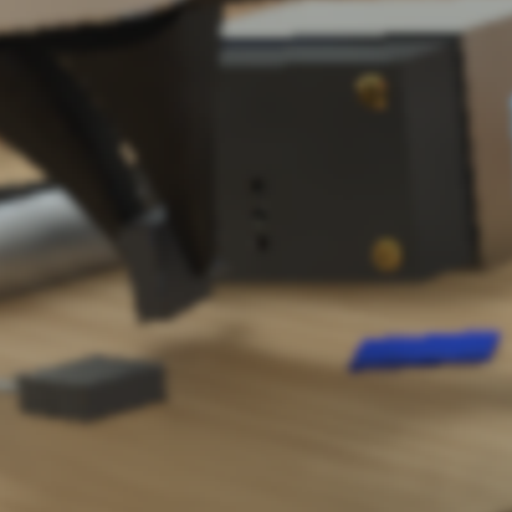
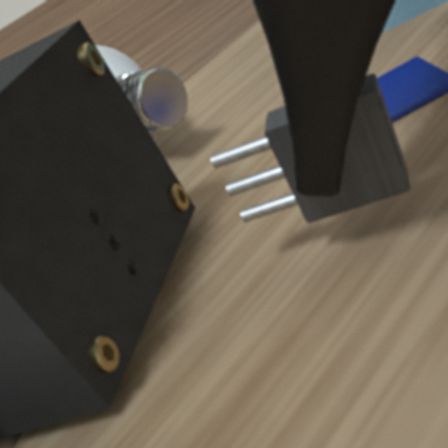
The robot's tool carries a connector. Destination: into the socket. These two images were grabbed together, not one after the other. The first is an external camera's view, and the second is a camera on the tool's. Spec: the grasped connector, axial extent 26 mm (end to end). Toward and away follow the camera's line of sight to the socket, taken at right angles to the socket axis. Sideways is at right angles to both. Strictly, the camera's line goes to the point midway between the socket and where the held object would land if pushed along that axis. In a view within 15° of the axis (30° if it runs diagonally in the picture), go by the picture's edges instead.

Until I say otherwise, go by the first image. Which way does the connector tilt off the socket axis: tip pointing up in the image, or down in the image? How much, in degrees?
4° up
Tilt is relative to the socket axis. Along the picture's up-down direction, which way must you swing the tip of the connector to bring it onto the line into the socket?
Downward
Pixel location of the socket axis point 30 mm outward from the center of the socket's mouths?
(170, 249)
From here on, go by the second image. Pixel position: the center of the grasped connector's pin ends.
(228, 190)
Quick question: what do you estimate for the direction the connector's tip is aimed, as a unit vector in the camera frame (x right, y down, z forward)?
[-0.93, 0.25, 0.26]
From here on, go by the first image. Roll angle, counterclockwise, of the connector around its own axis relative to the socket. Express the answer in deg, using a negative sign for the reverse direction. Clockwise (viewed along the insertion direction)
4
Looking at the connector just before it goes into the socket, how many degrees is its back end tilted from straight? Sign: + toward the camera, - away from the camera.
+2°
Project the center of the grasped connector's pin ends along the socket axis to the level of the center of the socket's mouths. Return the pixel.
(275, 213)
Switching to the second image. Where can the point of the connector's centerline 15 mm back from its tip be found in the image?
(320, 158)
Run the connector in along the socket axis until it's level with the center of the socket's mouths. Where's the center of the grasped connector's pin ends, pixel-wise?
(120, 231)
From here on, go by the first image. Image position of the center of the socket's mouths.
(259, 215)
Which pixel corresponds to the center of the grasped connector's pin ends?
(216, 236)
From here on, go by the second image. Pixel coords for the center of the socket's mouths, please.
(114, 243)
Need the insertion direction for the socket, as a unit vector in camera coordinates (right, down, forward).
[-0.91, 0.25, 0.33]
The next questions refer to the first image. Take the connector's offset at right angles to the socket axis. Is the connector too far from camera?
No
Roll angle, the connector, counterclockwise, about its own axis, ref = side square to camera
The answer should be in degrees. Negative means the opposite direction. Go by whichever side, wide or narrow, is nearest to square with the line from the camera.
-20
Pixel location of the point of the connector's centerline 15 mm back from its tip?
(175, 258)
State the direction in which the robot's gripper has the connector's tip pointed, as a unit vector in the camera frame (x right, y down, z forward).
[0.39, -0.18, 0.90]
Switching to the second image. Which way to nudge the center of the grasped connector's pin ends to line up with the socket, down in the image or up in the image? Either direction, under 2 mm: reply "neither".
neither
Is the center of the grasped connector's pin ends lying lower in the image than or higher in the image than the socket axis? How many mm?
1.5 mm higher
